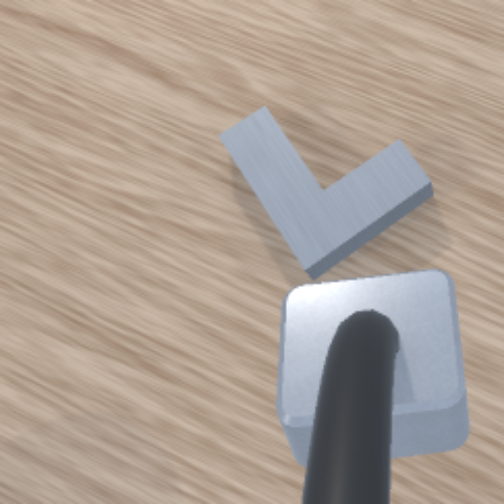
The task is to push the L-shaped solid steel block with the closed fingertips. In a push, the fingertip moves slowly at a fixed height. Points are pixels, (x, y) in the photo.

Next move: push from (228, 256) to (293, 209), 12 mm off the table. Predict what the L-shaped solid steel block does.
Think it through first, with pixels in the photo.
In the photo, it goes mostly right.
The center of mass is at (320, 192).
The push's line passes through the center of mass.
Pushing right, through the center of mass, slides it with almost no turn.
Answer: It slides along with almost no turn.
